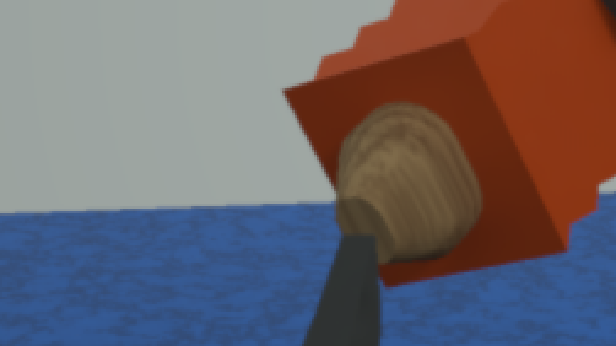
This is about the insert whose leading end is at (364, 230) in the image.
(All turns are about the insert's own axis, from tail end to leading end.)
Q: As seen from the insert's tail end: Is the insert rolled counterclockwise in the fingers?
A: yes

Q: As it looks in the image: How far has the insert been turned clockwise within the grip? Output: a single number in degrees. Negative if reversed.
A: 16
